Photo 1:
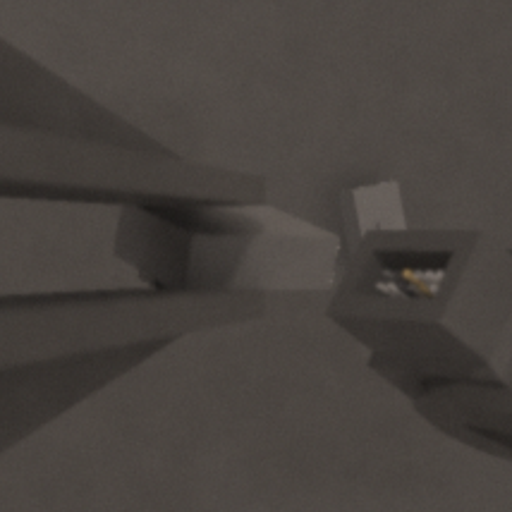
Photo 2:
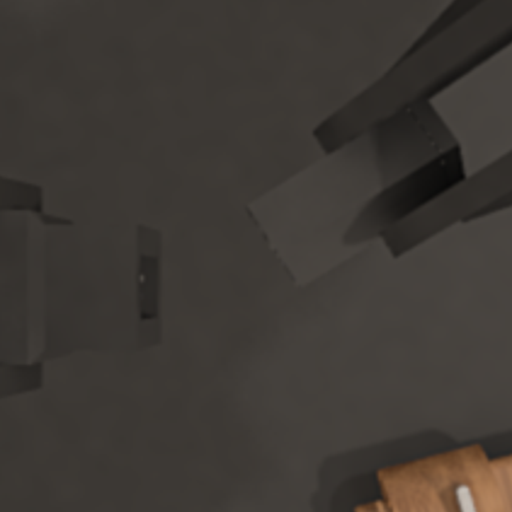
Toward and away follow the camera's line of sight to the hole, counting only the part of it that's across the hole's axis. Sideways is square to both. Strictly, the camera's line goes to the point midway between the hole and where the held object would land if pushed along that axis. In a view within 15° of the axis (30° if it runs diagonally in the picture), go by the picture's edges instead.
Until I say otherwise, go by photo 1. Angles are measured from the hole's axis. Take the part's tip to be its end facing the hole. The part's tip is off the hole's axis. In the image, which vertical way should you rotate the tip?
Down
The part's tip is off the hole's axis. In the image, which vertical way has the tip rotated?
Up
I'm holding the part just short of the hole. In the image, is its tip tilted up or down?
Up
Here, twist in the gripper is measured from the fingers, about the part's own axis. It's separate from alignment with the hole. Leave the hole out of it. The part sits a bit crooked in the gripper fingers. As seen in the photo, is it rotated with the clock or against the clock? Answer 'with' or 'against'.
with
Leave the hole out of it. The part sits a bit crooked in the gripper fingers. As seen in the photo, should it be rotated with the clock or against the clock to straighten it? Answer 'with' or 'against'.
against
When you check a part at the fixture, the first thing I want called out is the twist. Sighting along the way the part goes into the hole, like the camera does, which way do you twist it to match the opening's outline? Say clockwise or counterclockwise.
counterclockwise
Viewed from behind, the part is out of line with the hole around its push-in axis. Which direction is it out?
Clockwise
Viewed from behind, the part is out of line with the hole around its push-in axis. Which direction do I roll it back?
Counterclockwise
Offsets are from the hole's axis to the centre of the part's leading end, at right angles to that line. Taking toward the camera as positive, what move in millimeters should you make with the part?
1.6 mm
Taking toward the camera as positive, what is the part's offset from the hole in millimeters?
-1.6 mm
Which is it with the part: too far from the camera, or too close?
Too far from the camera, 1.6 mm.
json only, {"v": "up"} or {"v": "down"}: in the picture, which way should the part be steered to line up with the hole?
{"v": "up"}
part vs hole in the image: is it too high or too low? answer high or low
low
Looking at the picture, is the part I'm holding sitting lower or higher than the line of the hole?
lower
